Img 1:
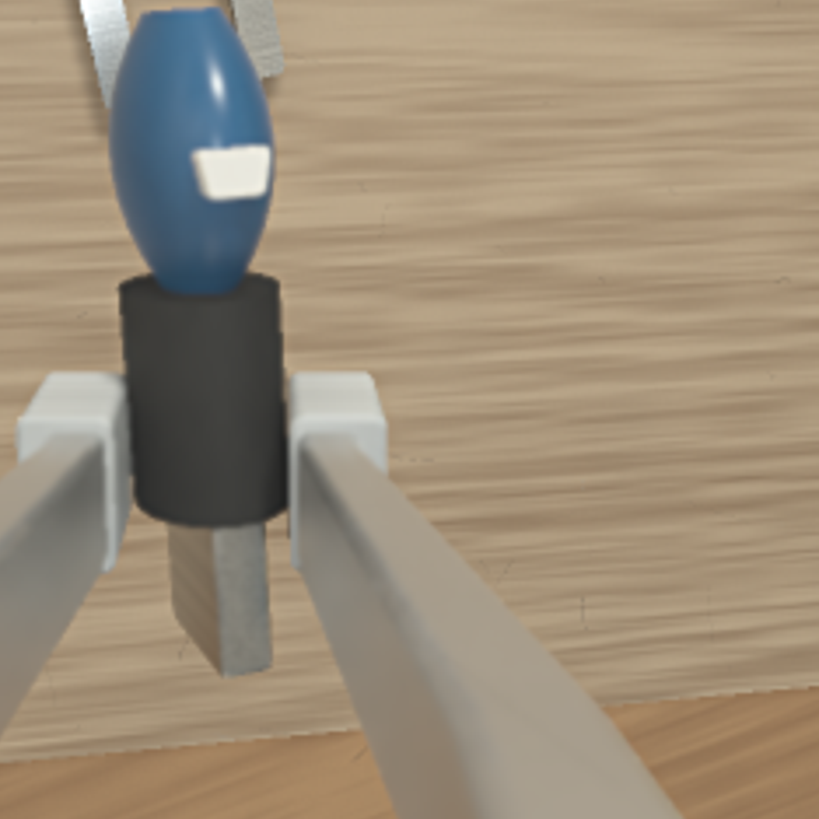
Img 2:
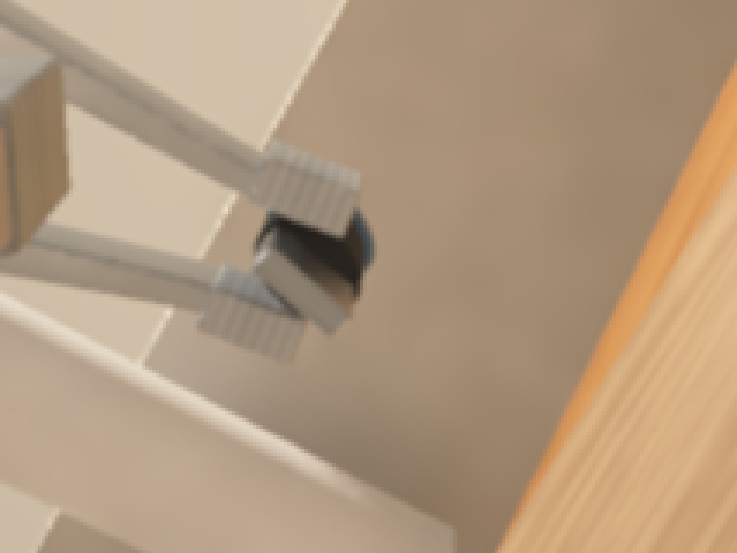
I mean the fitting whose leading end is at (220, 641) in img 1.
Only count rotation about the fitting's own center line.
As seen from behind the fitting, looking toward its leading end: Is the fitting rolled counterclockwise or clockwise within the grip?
Counterclockwise
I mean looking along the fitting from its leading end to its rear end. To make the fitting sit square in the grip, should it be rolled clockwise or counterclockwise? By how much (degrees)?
Counterclockwise, 20°
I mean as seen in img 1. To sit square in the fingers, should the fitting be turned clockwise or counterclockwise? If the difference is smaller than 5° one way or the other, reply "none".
Clockwise
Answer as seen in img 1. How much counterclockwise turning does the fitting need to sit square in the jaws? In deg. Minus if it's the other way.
-20
